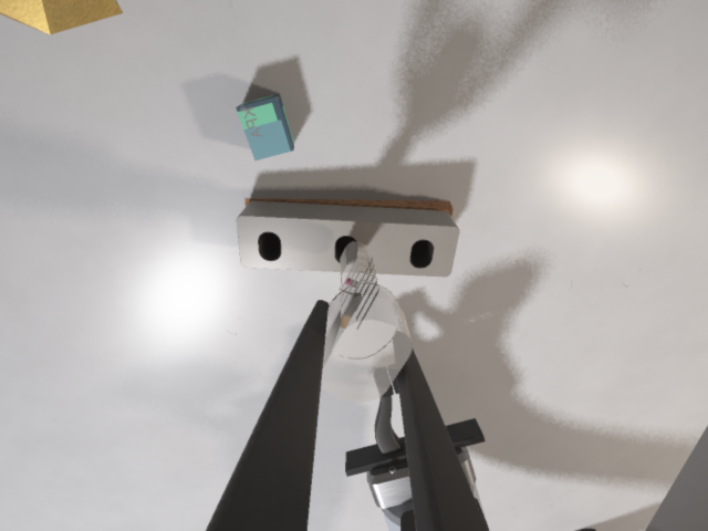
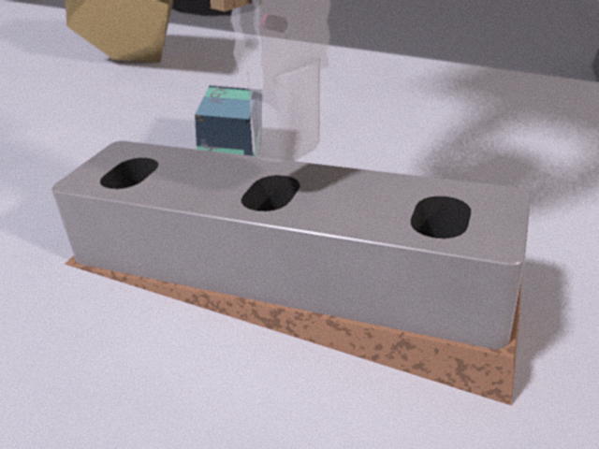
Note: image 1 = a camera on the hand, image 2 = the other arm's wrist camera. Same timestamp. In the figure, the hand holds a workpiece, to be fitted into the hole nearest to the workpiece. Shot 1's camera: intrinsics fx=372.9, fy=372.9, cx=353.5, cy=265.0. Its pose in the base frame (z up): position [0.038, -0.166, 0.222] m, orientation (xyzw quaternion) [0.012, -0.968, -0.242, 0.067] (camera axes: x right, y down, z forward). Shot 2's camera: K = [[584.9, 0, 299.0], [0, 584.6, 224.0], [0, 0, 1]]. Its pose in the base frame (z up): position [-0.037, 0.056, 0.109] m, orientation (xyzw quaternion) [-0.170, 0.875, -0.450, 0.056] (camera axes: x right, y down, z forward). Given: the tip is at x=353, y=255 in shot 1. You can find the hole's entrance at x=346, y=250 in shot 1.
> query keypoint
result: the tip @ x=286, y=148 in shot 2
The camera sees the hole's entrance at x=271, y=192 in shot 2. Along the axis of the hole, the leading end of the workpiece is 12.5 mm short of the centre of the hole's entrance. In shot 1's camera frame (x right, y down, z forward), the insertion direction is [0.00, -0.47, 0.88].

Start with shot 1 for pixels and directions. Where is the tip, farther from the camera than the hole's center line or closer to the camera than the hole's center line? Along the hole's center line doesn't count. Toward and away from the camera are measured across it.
closer
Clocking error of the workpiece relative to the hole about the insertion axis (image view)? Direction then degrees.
CW 21.2 deg
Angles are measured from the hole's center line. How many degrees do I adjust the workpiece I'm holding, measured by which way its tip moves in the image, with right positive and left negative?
2.7°
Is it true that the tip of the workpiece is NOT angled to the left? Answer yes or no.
no
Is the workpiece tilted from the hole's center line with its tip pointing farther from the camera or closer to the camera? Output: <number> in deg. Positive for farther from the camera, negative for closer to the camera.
0.0
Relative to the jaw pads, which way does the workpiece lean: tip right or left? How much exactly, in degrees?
left, 2.5 degrees
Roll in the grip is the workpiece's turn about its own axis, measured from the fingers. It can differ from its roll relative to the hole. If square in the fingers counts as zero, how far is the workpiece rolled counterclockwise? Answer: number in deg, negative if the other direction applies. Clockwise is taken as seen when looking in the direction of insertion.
2.0
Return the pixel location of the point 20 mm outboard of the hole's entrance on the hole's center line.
x=345, y=266
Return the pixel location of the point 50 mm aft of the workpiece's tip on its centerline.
x=359, y=305
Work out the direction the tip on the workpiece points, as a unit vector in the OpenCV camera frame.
[-0.05, -0.47, 0.88]
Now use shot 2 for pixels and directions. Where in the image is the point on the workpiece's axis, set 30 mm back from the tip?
x=283, y=32
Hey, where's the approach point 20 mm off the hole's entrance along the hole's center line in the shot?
x=264, y=124
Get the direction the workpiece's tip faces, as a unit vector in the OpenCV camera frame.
[0.02, 0.82, 0.57]
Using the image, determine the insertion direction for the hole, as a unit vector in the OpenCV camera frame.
[0.06, 0.83, 0.55]
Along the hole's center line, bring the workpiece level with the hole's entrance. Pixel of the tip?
x=290, y=189
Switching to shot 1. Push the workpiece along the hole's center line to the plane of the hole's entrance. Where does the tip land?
x=353, y=246
